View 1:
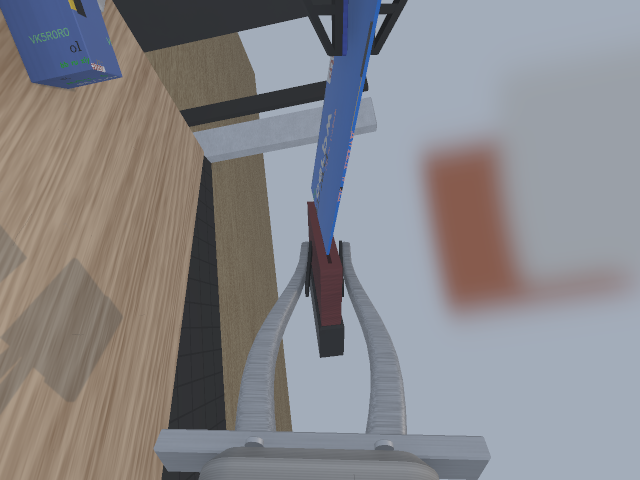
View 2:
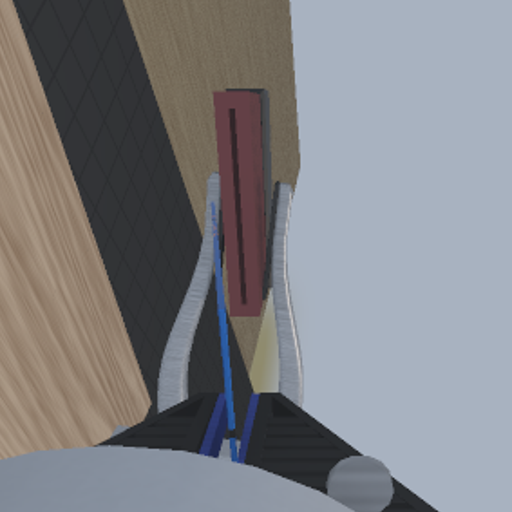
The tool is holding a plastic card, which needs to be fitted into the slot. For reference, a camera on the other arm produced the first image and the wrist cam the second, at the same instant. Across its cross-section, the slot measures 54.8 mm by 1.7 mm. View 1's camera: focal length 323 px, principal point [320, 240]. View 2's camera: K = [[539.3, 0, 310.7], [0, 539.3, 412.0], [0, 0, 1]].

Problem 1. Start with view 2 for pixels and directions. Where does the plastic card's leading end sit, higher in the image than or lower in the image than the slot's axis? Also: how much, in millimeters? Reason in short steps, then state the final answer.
Tip at [221, 303], slot at [238, 214]
Gap along the axis ≈ 20.0 mm
Pushed straight in, it lands at [230, 283]
Its miss has a component of 68.3 px toward the bottom of the picture
Scale that way ≈ 3.35 px/mm
Offset = 68.3 / 3.35 = 20.4 mm
So: 20.4 mm lower
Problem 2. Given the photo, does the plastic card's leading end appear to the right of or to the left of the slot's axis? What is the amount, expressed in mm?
3.9 mm left
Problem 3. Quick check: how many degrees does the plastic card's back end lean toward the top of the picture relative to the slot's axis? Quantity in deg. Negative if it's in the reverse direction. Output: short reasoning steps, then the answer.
Tip at [221, 303]
50 mm back along its center line: [227, 380]
If it were straight, that would be at [185, 381]
The difference has a component of 0.4 px toward the bottom of the picture
At about 4.48 px/mm, that's 0.4 / 4.48 = 0.1 mm
Its back end leans asin(0.1 / 50) = 0° that way
So: 0
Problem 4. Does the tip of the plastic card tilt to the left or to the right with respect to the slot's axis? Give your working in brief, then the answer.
Tip at [221, 303]
50 mm back along its center line: [227, 380]
If it were straight, that would be at [185, 381]
The difference has a component of 41.8 px to the right
At about 4.95 px/mm, that's 41.8 / 4.95 = 8.4 mm
Its back end leans asin(8.4 / 50) = 10° that way, so its tip points to the left
So: left
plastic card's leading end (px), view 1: [318, 216]
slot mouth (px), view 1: [322, 229]
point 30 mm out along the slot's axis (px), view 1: [321, 174]
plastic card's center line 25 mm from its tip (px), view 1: [328, 158]
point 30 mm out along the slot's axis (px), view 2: [224, 236]
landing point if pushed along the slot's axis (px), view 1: [319, 254]
